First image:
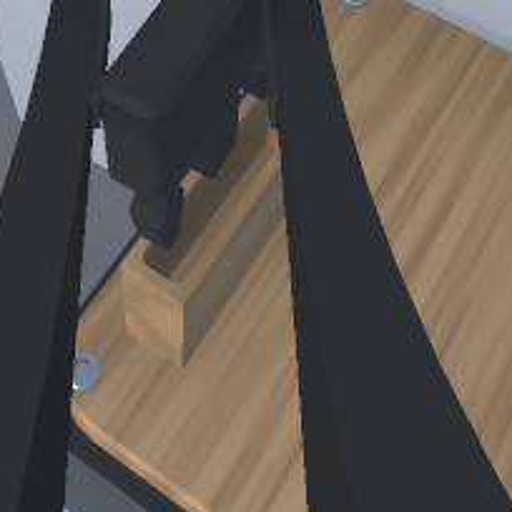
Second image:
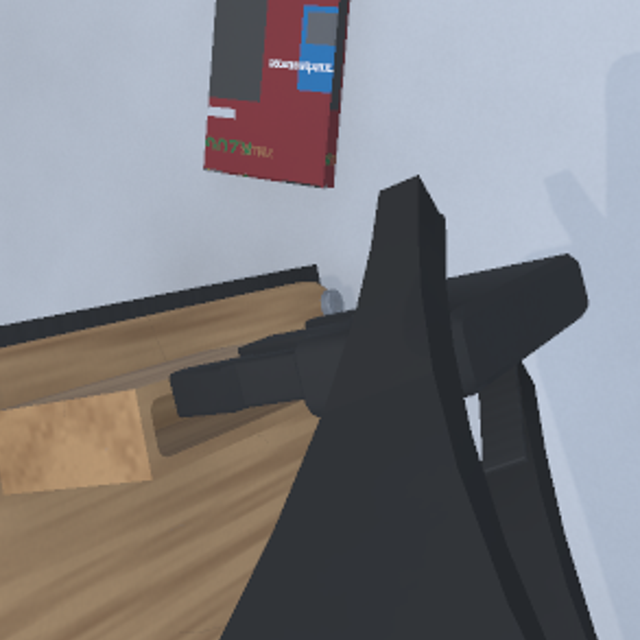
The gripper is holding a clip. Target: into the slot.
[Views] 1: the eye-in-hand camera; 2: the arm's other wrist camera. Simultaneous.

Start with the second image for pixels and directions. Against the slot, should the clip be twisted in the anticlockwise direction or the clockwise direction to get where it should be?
clockwise

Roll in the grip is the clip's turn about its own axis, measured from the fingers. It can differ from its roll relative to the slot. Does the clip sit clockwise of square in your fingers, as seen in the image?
Yes

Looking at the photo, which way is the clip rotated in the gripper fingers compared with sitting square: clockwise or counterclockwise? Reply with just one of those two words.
clockwise

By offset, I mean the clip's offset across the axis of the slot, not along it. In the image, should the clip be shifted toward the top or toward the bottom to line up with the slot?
Toward the bottom

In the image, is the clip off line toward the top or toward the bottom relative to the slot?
Toward the top

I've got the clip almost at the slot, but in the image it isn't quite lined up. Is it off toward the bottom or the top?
top
